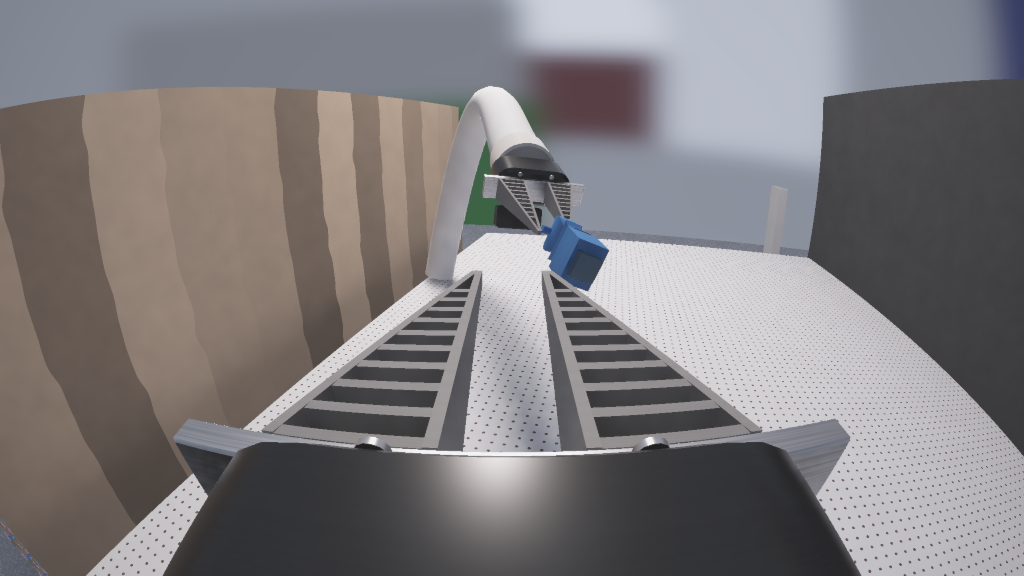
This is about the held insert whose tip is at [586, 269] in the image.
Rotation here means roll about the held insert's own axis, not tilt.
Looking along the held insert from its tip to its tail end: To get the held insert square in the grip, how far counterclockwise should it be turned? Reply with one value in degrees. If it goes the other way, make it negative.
16
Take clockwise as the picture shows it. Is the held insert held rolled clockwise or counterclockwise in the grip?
clockwise
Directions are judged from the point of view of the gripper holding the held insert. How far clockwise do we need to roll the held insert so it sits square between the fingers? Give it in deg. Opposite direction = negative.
16
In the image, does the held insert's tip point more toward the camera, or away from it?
toward
